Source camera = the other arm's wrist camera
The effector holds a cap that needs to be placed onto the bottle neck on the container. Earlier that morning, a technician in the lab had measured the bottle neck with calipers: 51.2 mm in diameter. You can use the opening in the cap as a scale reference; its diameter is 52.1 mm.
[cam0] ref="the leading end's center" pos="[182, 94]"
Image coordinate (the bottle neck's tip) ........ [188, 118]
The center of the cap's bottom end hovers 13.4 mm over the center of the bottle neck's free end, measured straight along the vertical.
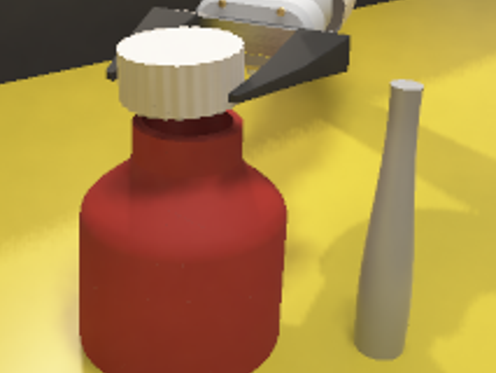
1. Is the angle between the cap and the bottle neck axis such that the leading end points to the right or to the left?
Right
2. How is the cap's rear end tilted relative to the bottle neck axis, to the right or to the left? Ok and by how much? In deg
3.9° left
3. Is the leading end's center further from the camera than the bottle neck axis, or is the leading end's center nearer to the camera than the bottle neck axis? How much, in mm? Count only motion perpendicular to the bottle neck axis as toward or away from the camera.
Unclear from this view: somewhere between 9 mm nearer and 4 mm further. I'd look again from closer, or from another side.
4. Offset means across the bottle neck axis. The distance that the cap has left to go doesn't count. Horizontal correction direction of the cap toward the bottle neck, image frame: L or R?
R
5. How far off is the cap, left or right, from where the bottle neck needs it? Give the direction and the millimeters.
3 mm left
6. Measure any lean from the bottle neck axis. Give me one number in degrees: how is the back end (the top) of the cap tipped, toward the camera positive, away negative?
+2.3°
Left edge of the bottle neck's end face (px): [134, 117]
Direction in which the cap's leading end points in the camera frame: [0.01, 0.96, 0.28]
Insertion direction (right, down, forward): [-0.06, 0.97, 0.24]
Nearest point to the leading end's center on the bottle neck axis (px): [189, 90]
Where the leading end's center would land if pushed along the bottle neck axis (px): [181, 122]
